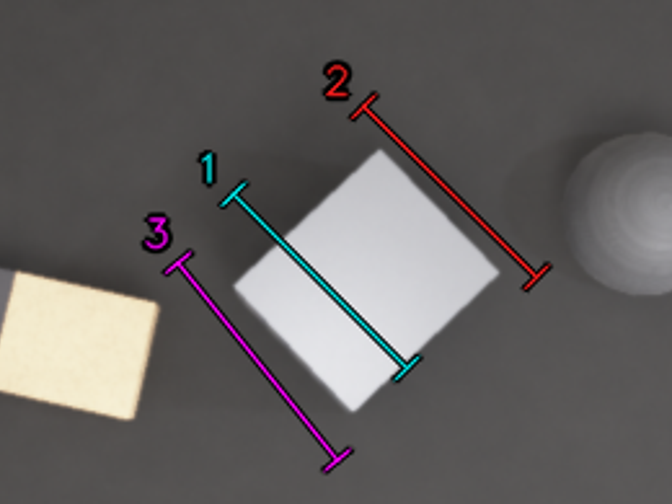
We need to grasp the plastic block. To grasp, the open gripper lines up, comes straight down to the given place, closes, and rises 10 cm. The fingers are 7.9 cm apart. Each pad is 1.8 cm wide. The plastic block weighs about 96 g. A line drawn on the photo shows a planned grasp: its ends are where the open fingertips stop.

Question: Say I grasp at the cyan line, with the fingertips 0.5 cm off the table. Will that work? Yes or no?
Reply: Yes
